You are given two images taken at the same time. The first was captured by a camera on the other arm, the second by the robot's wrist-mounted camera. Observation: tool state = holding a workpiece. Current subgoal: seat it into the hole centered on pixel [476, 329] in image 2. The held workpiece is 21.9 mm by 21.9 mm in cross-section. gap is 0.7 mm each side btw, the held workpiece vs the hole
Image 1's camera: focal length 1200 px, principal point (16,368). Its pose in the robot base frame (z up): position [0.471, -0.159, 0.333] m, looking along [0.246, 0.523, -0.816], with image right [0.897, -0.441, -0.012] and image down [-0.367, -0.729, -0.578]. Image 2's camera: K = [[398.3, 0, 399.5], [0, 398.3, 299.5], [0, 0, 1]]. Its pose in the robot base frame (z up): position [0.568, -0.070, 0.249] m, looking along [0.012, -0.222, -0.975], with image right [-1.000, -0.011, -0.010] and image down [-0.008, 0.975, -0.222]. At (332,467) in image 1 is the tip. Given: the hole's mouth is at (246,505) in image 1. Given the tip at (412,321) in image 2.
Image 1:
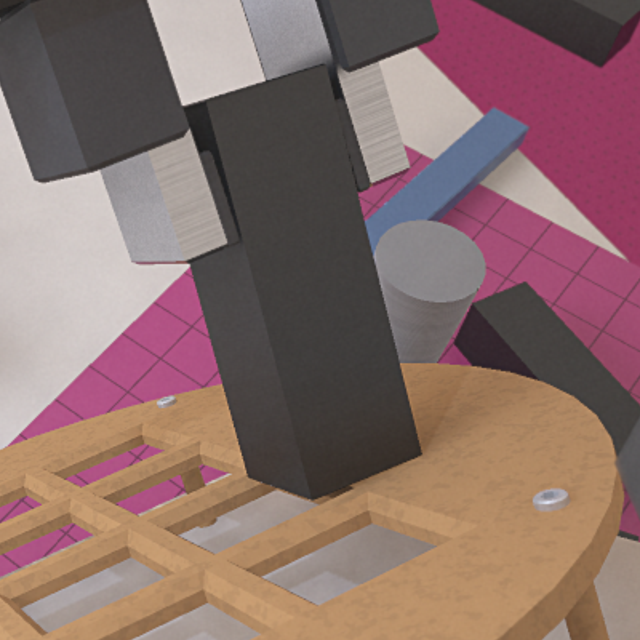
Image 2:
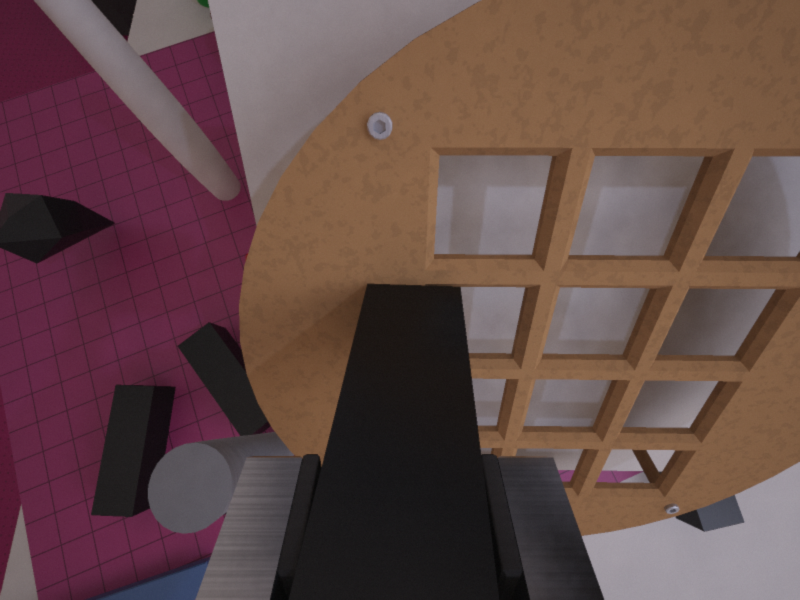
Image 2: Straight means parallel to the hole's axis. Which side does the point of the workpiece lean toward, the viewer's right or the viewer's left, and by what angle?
The viewer's right, 3°
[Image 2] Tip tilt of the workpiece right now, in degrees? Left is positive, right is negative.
-3°
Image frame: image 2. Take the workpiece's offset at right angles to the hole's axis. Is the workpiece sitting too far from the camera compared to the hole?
No
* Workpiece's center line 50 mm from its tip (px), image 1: (260,191)
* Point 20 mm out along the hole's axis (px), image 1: (211,399)
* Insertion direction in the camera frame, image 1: [0.33, 0.93, 0.18]
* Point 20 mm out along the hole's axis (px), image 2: (490,387)
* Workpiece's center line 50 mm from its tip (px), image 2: (401,526)
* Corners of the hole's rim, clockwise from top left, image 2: (432,291), (530,291), (514,364), (428,363)
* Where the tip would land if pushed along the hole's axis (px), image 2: (412,320)
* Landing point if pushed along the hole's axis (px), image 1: (333,471)
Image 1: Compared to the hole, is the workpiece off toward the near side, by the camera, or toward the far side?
Toward the far side, 4 mm.
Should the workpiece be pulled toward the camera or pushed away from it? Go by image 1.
pulled
